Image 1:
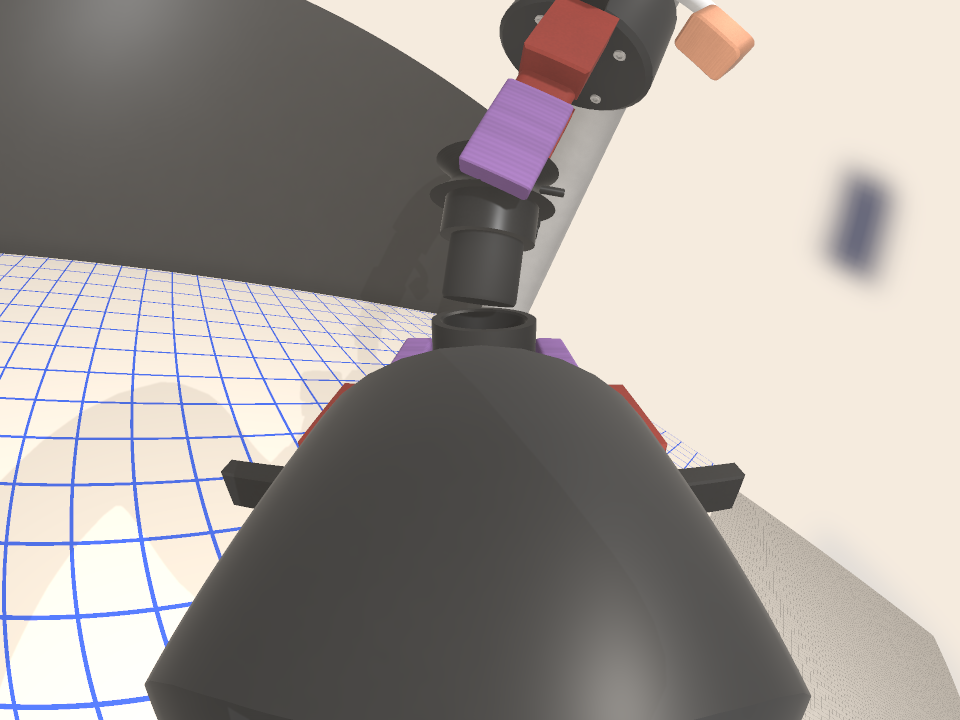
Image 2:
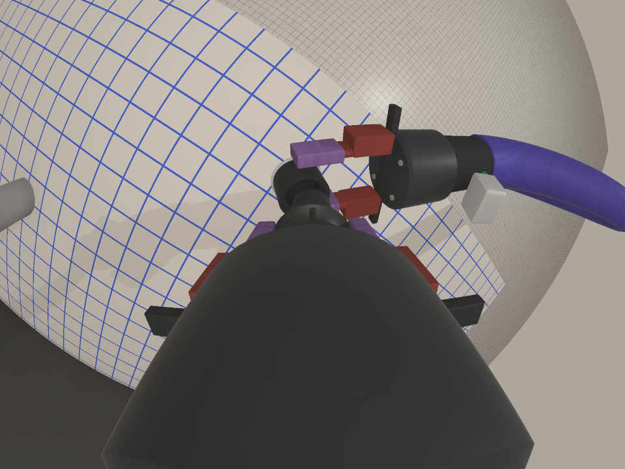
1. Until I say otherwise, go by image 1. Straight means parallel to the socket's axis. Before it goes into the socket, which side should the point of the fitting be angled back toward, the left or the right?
It should be angled back toward the right.
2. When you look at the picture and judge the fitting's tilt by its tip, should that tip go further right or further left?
The tip should go further right.
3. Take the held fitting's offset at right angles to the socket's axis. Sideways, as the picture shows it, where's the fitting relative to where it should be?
Too far left
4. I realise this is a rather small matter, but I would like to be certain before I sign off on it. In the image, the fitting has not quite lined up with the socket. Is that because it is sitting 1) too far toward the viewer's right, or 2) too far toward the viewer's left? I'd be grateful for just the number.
2
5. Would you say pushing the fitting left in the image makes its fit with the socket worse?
Yes
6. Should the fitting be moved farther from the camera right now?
Yes
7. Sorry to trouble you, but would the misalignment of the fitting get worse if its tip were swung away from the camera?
No
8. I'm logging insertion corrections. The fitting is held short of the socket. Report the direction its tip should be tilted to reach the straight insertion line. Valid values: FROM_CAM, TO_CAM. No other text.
FROM_CAM
